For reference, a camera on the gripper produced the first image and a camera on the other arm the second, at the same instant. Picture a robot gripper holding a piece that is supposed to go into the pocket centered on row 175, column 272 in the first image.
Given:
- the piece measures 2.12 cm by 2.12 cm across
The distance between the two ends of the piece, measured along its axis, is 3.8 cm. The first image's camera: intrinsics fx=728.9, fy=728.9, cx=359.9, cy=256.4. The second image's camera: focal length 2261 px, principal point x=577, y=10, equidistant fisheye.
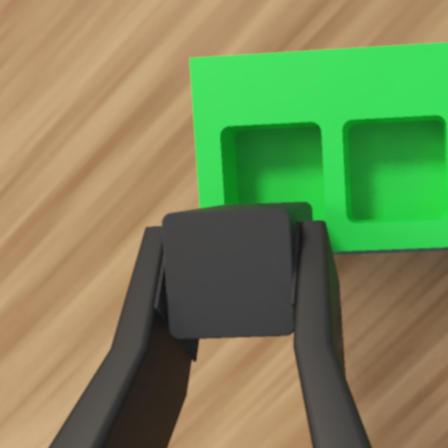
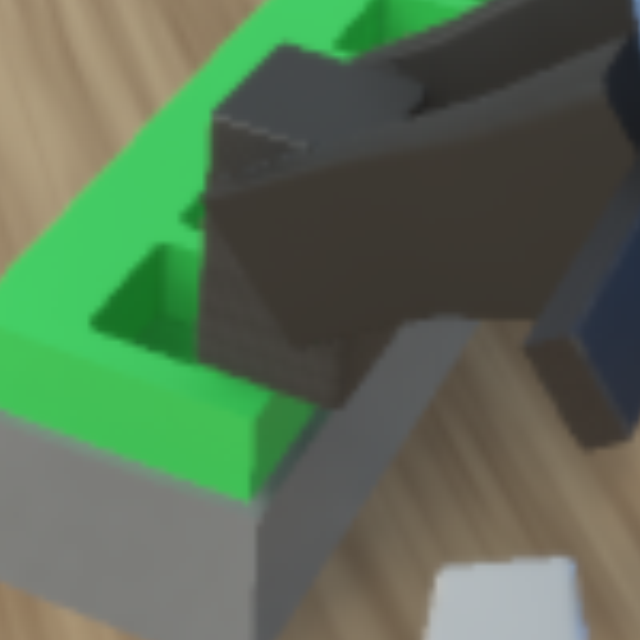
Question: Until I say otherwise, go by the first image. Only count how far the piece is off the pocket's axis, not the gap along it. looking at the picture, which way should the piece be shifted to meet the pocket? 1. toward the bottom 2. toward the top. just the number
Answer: 2

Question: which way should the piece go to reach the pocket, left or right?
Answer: right

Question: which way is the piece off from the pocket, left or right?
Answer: left

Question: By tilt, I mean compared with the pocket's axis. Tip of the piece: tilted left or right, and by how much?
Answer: Left by 3°
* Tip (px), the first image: x=265, y=252
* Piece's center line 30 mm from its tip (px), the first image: x=238, y=268
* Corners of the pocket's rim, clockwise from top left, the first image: x=219, y=126, x=321, y=121, x=326, y=224, x=225, y=228
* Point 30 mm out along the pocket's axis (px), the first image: x=239, y=174
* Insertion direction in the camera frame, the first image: [0.08, -0.11, 0.99]
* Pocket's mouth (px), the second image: x=194, y=307
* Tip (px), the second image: x=297, y=345
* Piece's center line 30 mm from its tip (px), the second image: x=315, y=155
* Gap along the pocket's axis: 1.6 mm
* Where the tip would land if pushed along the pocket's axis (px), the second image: x=297, y=354
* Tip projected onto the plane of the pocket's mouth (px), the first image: x=267, y=251

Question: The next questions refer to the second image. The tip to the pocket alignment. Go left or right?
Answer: Left

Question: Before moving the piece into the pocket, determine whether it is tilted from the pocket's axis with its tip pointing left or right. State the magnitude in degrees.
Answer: Left, 1 degree

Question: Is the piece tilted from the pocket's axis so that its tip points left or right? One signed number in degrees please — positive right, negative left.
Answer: -1
